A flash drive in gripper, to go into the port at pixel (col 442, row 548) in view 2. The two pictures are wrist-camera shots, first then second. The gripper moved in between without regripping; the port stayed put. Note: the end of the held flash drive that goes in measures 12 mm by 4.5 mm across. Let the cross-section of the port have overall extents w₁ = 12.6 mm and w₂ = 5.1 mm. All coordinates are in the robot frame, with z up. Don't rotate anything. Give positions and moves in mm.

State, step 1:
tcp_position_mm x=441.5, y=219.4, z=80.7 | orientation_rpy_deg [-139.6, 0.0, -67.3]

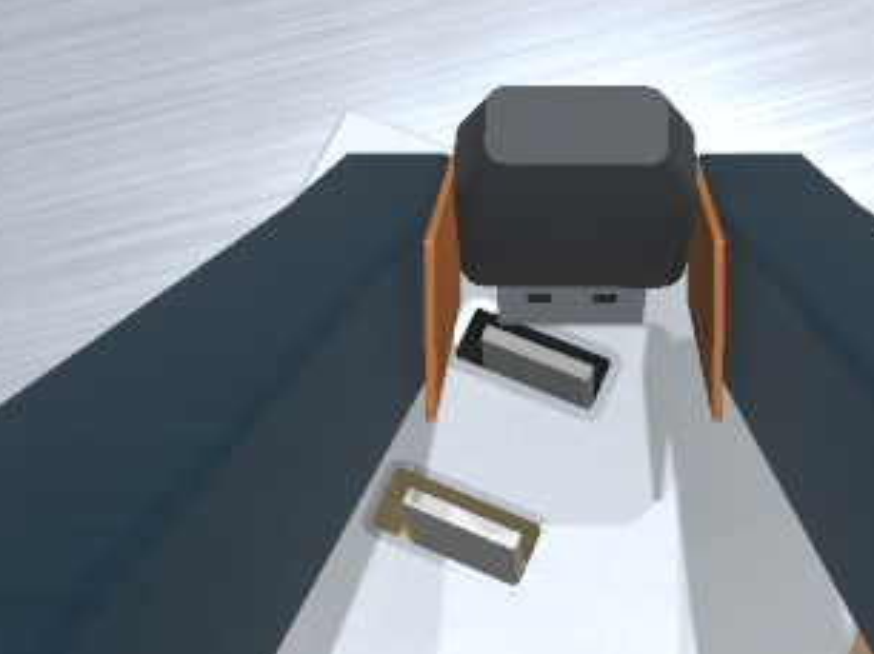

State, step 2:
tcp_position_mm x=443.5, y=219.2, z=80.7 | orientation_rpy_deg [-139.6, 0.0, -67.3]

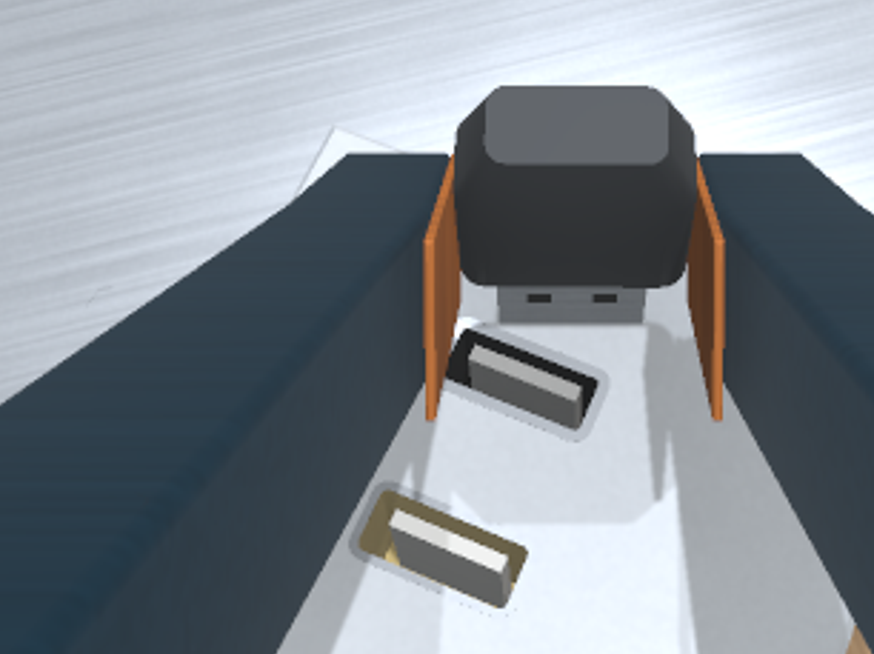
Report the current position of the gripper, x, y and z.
x=443.5, y=219.2, z=80.7

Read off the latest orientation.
[-139.6, 0.0, -67.3]
